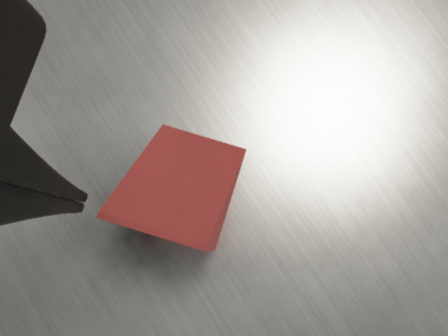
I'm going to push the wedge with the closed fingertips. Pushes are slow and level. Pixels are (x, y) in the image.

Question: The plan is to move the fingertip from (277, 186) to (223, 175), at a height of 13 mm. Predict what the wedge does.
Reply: It slides, and turns counterclockwise by about 15° (seen from above).
